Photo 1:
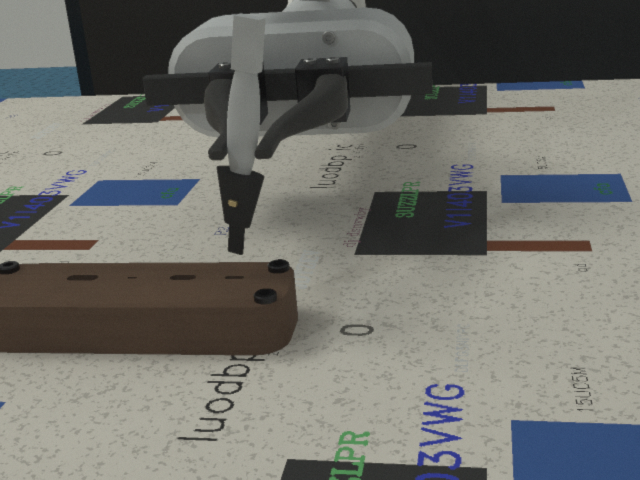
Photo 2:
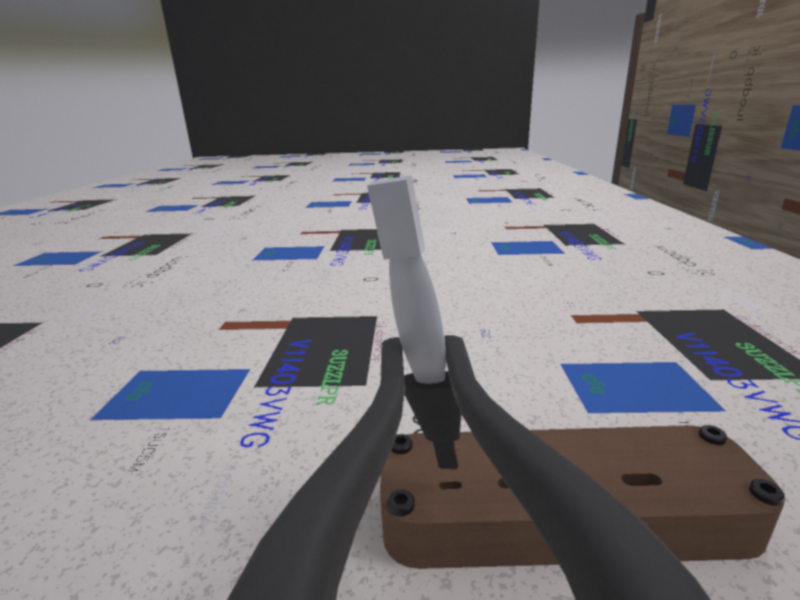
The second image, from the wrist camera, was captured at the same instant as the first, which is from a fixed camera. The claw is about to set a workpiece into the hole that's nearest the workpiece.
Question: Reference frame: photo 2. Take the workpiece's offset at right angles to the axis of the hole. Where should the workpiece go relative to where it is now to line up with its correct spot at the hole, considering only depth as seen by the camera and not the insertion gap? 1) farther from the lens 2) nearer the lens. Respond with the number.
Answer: 1
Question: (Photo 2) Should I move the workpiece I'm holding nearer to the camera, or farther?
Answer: I should move it farther.
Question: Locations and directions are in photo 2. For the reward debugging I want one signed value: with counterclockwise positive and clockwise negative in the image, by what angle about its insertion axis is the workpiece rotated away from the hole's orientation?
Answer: -16°
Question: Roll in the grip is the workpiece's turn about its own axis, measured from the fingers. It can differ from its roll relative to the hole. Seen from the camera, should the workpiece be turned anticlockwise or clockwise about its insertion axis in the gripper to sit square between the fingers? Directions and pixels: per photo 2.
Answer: Anticlockwise
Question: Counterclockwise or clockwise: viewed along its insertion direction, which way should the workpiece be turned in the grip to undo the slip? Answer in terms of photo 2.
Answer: It should be turned counterclockwise in the grip.
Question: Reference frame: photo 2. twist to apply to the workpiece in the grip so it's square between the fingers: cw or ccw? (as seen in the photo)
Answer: ccw
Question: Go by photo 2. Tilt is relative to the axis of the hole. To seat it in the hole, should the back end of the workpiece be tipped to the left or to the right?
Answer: right
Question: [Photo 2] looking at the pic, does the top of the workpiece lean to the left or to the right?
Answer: left
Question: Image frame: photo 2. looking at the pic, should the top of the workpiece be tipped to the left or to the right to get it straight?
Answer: right
